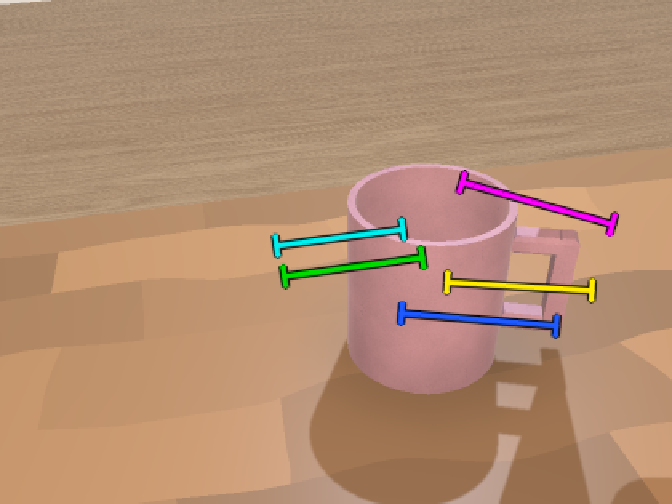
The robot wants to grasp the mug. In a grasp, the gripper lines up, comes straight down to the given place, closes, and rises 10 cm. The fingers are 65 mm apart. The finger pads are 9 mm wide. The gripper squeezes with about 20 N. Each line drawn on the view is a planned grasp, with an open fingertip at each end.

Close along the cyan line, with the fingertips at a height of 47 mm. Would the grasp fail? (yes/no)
yes
